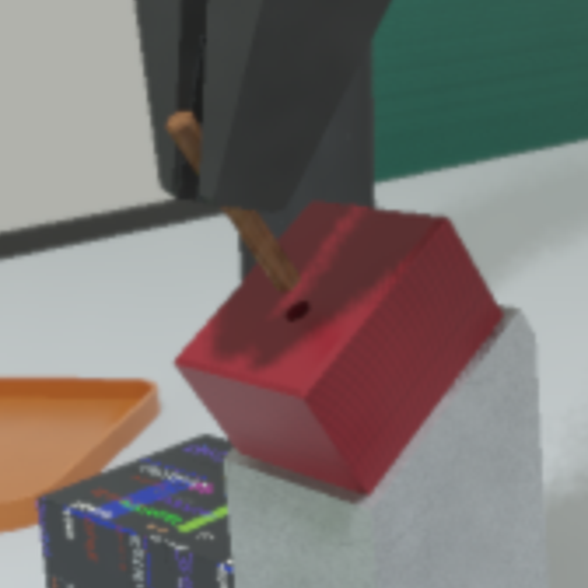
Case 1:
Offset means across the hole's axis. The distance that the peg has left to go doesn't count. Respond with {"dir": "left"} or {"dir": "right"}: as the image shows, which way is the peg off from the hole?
{"dir": "right"}
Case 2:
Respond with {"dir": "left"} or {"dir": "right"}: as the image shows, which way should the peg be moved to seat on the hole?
{"dir": "left"}
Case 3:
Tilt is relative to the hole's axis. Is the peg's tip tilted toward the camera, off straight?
No.
